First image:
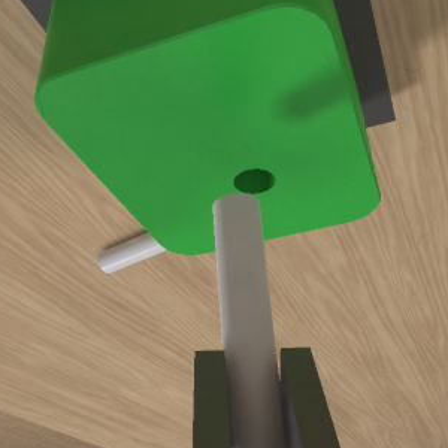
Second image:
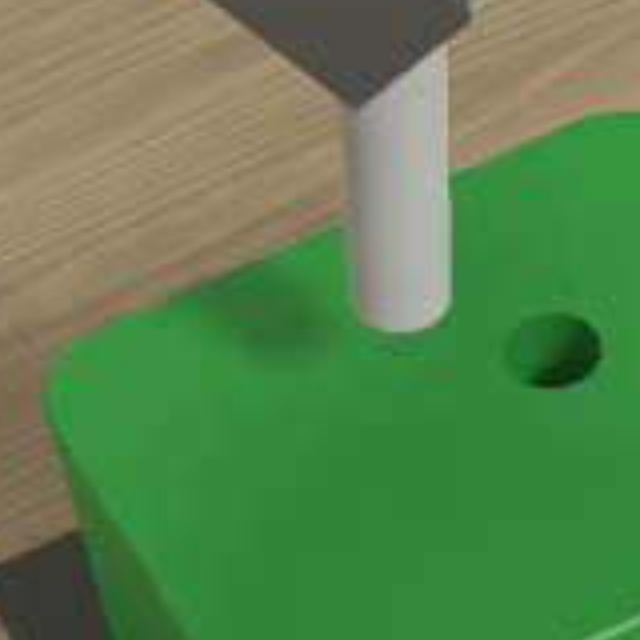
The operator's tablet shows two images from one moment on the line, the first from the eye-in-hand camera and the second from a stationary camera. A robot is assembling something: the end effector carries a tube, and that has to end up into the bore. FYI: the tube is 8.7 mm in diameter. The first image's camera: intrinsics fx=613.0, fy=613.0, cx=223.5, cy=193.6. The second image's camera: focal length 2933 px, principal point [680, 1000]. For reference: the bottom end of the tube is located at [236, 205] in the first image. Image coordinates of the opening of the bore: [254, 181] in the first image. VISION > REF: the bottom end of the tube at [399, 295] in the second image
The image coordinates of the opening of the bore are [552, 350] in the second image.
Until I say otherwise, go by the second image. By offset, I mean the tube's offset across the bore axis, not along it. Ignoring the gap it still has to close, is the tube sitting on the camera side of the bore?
Yes
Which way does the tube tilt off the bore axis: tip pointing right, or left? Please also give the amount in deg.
Left, 4.7°
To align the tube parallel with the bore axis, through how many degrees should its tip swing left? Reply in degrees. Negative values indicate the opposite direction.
-4.7
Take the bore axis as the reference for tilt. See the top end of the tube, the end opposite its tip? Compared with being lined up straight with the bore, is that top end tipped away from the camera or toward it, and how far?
Away from the camera, 2.2 degrees.
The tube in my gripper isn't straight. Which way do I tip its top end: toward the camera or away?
Toward the camera.
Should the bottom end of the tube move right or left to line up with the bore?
Right
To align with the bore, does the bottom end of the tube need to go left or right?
Right
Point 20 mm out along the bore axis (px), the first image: [260, 263]
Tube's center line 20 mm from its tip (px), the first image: [245, 308]
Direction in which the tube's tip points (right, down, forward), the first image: [-0.07, -0.86, 0.50]
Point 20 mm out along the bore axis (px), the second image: [538, 187]
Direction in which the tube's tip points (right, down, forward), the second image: [-0.05, 0.54, 0.84]
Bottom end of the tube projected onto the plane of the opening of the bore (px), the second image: [416, 412]
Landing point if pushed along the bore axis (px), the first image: [232, 143]
